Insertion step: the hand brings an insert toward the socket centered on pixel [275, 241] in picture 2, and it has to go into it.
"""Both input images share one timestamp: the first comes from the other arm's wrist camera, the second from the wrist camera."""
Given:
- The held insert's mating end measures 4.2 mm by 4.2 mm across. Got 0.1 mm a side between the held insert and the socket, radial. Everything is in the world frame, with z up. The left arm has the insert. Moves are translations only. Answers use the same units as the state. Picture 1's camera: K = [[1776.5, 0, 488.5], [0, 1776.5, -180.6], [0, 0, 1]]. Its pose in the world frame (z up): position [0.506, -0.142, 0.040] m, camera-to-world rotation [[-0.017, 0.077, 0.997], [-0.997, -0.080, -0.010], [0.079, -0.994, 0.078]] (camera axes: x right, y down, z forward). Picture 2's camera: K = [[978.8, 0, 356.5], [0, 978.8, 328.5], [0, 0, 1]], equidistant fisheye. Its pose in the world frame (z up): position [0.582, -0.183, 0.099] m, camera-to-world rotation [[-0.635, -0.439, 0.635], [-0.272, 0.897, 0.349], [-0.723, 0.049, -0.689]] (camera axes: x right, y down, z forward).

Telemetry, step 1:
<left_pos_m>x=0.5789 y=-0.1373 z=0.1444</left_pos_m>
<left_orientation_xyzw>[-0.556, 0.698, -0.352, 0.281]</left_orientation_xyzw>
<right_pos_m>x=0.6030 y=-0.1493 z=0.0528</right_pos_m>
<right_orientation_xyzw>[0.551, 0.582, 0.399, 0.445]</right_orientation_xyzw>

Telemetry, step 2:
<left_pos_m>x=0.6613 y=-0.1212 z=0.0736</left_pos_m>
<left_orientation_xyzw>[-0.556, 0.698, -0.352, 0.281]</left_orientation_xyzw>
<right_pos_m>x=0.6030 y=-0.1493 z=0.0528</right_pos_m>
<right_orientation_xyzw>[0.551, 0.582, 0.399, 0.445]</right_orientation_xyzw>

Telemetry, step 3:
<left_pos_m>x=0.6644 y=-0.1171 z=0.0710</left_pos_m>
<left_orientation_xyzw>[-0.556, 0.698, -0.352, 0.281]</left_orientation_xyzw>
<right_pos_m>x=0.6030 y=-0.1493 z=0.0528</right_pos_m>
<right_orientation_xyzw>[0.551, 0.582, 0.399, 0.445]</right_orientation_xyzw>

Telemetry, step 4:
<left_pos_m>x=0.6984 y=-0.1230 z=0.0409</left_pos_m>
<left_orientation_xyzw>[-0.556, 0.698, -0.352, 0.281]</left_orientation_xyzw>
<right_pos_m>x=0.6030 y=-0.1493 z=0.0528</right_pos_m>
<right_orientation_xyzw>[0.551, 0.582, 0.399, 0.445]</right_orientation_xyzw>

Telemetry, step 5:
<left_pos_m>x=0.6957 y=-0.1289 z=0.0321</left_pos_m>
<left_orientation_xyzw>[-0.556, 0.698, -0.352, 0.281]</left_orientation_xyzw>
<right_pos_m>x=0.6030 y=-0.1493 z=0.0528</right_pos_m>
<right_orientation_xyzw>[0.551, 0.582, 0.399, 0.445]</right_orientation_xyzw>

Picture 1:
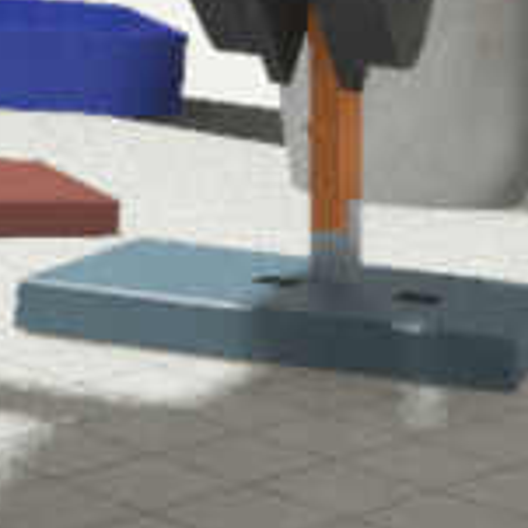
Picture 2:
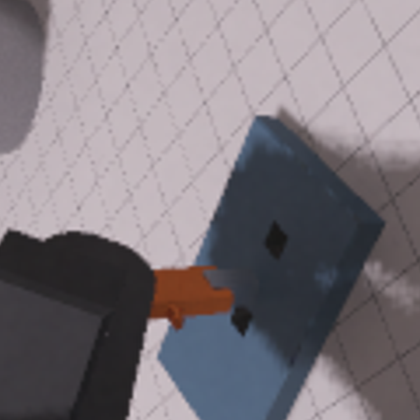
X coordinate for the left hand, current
0.6957
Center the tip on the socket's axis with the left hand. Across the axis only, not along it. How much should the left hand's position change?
x=-0.0022 y=-0.0085 z=0.0000
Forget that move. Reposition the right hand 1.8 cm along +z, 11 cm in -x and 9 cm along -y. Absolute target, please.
x=0.4930 y=-0.2393 z=0.0708
